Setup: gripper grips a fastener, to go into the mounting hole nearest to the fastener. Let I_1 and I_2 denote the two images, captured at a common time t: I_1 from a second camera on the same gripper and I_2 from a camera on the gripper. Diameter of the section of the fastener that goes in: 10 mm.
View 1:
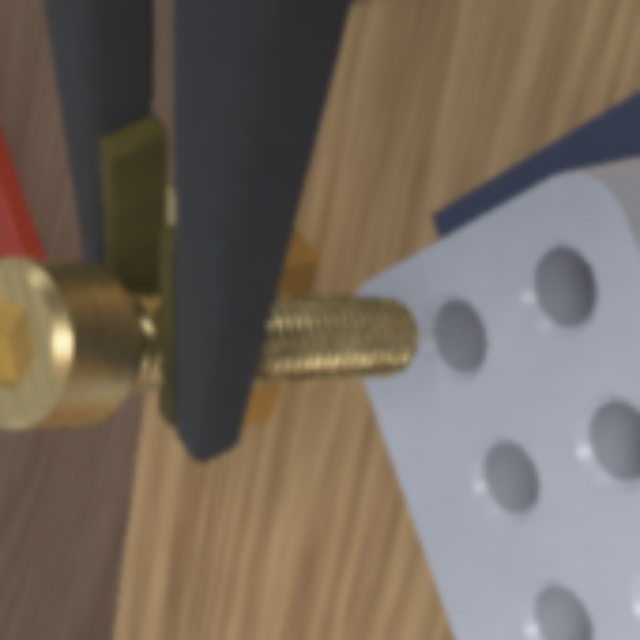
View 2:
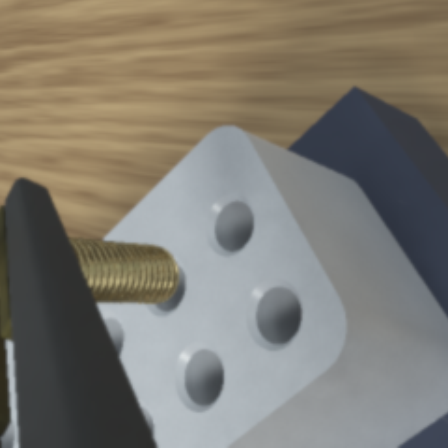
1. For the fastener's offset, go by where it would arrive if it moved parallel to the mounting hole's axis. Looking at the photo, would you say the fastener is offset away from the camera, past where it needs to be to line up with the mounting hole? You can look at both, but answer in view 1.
Yes
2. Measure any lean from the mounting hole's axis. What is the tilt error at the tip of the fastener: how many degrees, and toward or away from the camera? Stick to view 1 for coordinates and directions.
17° away from the camera
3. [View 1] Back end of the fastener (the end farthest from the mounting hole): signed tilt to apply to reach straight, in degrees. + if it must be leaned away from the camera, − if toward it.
17°
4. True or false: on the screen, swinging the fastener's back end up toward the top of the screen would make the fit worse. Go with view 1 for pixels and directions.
True
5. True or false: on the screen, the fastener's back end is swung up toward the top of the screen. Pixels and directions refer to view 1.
True
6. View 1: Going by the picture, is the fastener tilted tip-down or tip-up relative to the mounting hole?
tip-down
